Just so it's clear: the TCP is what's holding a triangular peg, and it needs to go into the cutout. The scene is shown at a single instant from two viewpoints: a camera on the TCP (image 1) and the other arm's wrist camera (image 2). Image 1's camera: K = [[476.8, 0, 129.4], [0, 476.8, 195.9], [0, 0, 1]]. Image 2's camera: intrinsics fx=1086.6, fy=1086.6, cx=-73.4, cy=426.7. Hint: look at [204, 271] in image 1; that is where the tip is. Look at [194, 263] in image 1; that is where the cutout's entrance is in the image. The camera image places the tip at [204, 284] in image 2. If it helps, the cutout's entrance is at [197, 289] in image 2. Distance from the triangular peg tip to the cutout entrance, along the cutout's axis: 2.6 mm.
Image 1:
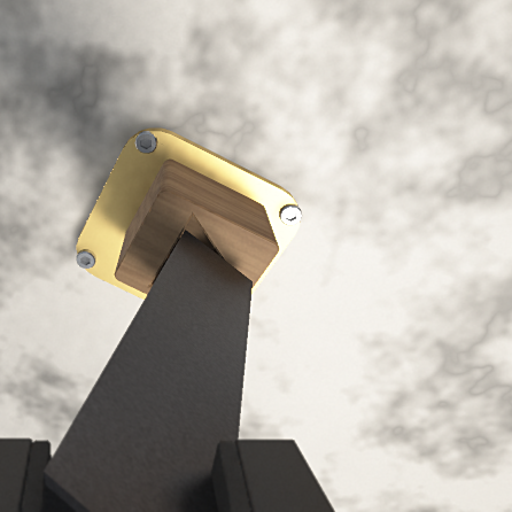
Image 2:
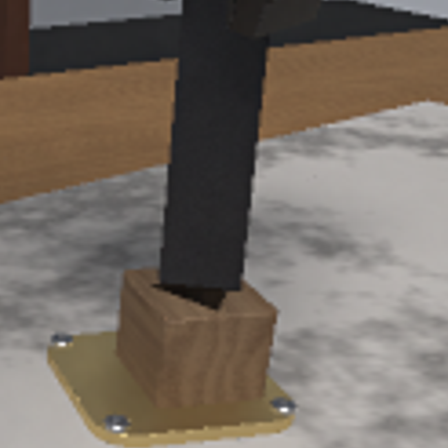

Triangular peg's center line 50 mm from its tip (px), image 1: [166, 379]
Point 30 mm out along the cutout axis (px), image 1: [194, 334]
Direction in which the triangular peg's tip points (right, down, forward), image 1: [0.28, -0.22, 0.93]
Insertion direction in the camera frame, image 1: [0.12, -0.38, 0.92]
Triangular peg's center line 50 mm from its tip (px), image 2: [224, 91]
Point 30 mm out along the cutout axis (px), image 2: [211, 182]
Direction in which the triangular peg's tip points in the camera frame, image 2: [-0.02, 0.95, 0.30]
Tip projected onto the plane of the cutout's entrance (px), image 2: [203, 293]
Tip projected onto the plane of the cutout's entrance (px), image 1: [204, 266]
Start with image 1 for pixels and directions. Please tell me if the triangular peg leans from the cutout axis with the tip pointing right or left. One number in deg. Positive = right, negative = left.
+9
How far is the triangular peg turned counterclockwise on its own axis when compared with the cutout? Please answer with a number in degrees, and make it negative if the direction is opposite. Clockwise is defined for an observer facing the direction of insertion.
+22
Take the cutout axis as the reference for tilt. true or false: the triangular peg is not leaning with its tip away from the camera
false
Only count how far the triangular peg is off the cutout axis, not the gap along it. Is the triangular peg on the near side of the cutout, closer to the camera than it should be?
No
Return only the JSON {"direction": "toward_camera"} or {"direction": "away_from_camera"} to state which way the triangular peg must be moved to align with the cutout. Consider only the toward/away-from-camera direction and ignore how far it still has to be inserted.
{"direction": "toward_camera"}
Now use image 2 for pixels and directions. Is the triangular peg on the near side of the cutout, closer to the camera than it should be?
Yes
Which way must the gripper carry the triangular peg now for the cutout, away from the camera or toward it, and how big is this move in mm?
Away from the camera, 2 mm.
